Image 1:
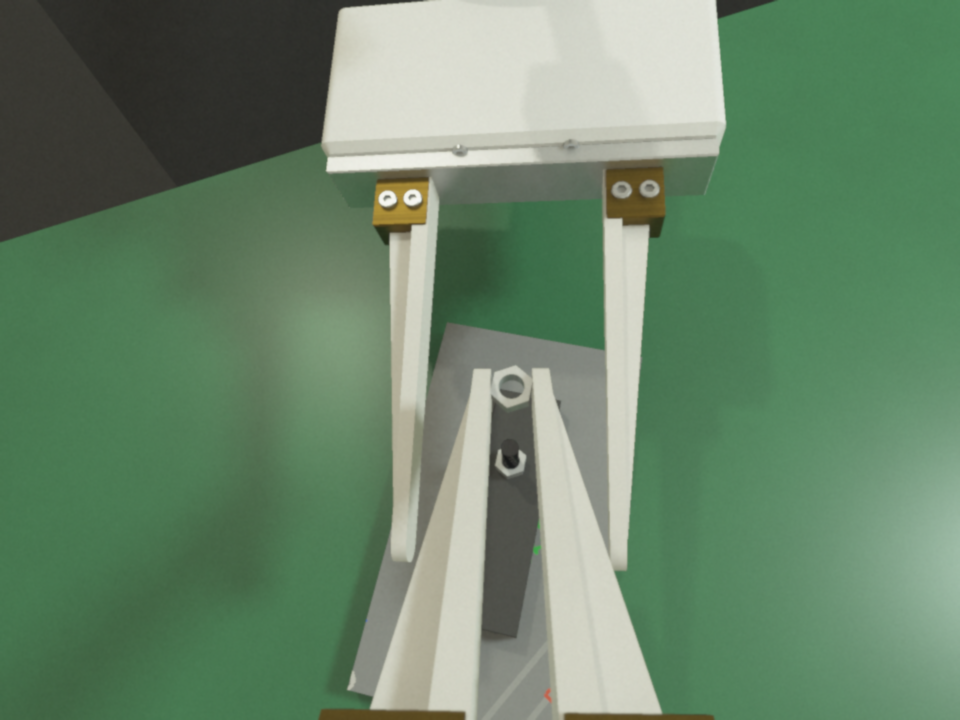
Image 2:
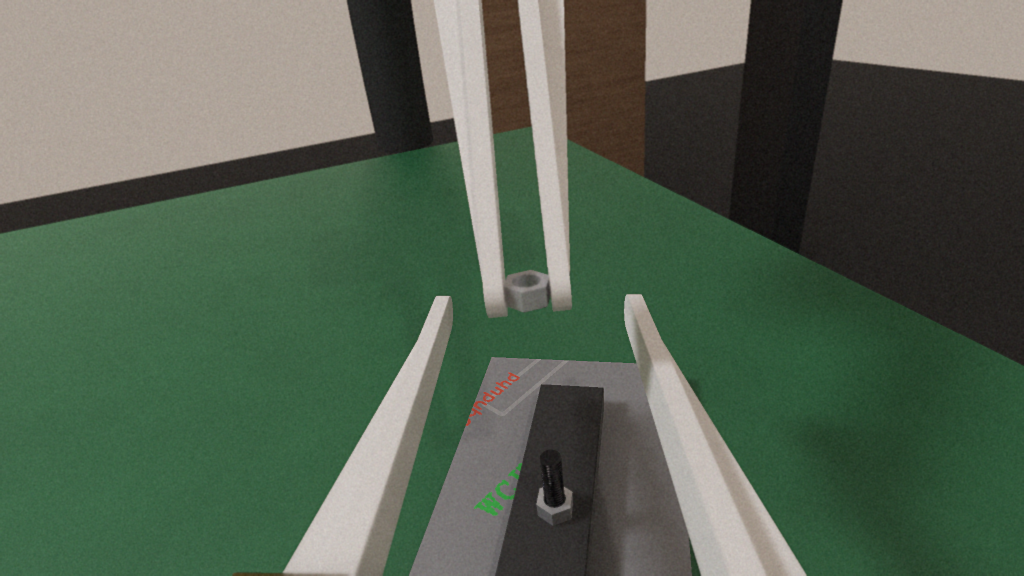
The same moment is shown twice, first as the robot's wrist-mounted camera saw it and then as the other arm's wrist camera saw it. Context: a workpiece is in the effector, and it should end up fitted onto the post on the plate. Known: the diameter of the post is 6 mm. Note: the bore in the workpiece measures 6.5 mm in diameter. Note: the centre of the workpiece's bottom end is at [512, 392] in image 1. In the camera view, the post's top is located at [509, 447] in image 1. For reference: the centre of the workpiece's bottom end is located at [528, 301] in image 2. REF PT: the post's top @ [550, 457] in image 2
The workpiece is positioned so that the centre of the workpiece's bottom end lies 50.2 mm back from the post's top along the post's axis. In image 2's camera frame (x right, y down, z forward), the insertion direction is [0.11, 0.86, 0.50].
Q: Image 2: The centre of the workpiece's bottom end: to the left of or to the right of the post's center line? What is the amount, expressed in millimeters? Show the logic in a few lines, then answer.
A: Bottom at [528, 301], post at [550, 457]
Gap along the axis ≈ 50.2 mm
Pushed straight on, it lands at [545, 457]
Its miss has a component of 5.3 px to the left
Scale that way ≈ 3.69 px/mm
Offset = 5.3 / 3.69 = 1.4 mm
Answer: left, 1.4 mm
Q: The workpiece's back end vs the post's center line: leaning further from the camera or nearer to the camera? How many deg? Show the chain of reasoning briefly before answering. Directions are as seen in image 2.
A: If it were straight, the workpiece would be seen about 58° from end-on
It's seen about 61° from end-on
Its back end leans 61 - 58 = 3° further from the camera, so its bottom points nearer to the camera
Answer: further, 3 degrees
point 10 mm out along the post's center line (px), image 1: [509, 438]
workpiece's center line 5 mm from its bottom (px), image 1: [511, 386]
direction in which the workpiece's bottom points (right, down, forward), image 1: [0.07, 0.35, 0.94]
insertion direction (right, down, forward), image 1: [0.06, 0.39, 0.92]
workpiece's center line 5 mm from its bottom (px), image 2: [526, 281]
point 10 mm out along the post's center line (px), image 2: [547, 430]
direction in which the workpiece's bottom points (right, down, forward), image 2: [0.09, 0.89, 0.46]
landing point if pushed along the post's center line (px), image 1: [514, 446]
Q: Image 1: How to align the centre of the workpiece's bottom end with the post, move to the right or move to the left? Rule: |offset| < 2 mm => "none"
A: none
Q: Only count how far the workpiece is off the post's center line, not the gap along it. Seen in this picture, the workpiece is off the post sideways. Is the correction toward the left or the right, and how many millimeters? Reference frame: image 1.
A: Toward the left, 1.4 mm
